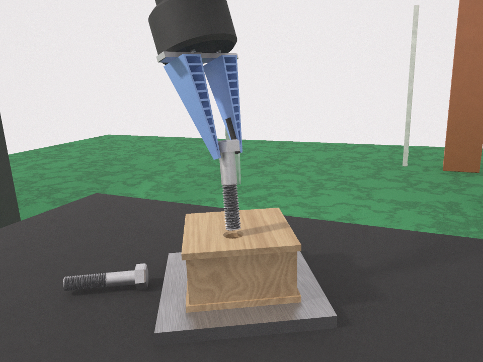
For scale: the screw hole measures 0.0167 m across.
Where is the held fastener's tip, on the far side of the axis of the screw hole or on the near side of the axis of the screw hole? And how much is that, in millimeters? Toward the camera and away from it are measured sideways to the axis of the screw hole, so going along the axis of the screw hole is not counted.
Can't tell exactly from this view: probably between 2 mm to the near side and 9 mm to the far side. I'd look again from closer, or from another side.
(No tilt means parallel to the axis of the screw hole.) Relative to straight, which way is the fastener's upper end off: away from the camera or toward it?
Its upper end is off away from the camera.
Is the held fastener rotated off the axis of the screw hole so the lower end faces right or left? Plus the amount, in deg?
Right, 2°
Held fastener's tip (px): [233, 229]
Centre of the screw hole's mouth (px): [233, 234]
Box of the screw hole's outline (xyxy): [225, 231, 241, 237]
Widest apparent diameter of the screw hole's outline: 17 px
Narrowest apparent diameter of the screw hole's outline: 6 px
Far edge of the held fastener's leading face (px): [233, 227]
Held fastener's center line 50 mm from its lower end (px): [229, 179]
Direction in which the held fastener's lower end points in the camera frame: [0.08, 0.99, 0.08]
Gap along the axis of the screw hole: 6 mm
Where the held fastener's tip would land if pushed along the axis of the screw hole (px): [233, 234]
